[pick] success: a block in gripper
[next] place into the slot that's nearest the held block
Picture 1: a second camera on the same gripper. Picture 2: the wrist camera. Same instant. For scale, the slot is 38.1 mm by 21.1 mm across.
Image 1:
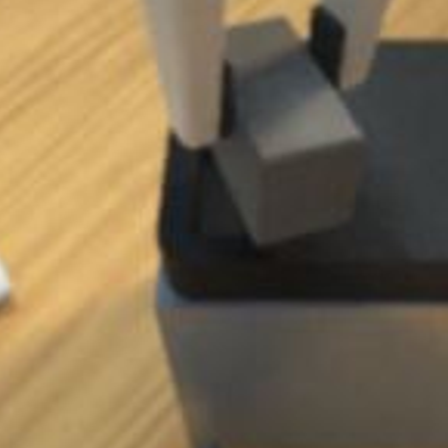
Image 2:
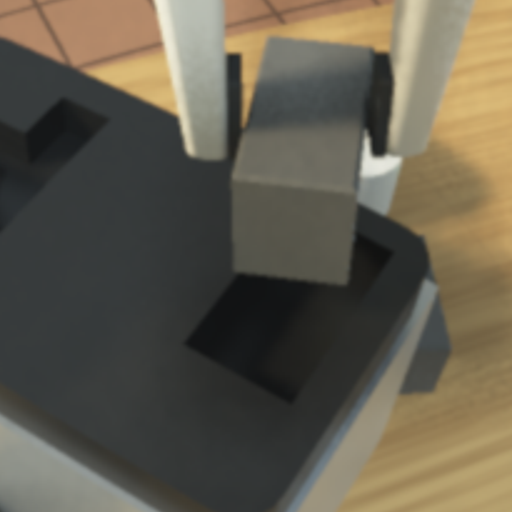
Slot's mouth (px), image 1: (246, 164)
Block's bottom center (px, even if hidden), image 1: (269, 168)
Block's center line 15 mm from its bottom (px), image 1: (273, 111)
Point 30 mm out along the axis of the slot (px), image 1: (235, 53)
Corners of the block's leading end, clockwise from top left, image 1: (200, 120), (278, 101), (345, 222), (259, 245)
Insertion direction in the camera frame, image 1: [0.10, 0.55, 0.83]
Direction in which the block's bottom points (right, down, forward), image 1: [0.01, 0.54, 0.84]
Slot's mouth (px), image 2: (293, 295)
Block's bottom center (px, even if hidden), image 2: (303, 203)
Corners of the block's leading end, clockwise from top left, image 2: (269, 132), (360, 143), (342, 284), (238, 271)
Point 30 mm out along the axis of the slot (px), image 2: (313, 181)
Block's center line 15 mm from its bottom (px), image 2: (306, 139)
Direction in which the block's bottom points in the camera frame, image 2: [0.01, 0.54, 0.84]
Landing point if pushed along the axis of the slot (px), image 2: (297, 240)
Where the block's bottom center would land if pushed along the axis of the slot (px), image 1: (272, 204)

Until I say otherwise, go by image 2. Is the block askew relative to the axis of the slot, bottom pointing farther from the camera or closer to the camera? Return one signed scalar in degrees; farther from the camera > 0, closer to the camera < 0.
-3

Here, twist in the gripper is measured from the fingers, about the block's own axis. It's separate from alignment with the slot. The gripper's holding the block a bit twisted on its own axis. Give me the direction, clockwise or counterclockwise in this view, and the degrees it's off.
Clockwise, 11°

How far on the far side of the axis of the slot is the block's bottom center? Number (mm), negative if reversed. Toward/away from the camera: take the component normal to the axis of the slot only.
12.4

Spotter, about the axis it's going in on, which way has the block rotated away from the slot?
Counterclockwise

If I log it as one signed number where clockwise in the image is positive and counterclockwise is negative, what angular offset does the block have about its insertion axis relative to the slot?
-22°

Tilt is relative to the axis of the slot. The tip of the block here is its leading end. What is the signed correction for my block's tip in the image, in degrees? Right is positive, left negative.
-4°
